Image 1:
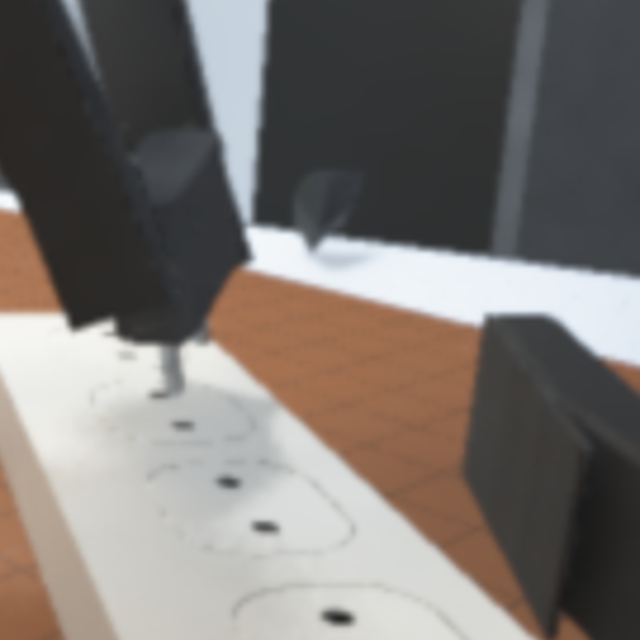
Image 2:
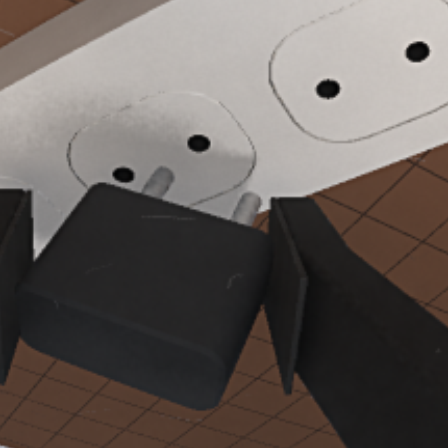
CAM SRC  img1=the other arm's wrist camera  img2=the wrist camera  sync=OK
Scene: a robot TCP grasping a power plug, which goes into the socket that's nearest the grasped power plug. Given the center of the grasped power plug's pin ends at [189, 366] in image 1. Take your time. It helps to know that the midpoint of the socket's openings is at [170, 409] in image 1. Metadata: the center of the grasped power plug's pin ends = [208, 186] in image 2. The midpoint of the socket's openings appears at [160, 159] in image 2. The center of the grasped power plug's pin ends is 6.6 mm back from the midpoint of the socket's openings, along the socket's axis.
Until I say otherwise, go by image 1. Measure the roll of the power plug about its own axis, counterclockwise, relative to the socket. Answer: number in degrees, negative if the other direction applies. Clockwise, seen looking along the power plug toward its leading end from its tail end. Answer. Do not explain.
-34.5
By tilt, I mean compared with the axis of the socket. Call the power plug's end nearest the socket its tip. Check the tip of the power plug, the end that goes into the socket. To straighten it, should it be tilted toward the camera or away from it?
Toward the camera
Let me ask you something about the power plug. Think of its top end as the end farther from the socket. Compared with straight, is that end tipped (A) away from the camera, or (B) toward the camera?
B
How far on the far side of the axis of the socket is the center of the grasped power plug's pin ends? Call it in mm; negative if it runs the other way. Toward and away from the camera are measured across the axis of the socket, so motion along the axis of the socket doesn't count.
10
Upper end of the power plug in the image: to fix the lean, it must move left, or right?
right
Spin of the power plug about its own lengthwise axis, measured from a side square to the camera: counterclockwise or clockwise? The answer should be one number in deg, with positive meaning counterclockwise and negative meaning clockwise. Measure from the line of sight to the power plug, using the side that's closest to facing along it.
-22.1
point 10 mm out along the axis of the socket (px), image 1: [173, 363]
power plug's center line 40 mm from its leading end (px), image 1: [164, 198]
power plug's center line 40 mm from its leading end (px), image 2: [129, 322]
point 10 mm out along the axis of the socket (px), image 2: [156, 193]
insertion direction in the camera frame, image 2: [0.11, -0.71, 0.69]
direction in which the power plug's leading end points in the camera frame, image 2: [0.41, -0.59, 0.70]
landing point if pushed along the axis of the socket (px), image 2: [209, 164]
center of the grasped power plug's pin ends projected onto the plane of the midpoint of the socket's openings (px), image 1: [187, 395]
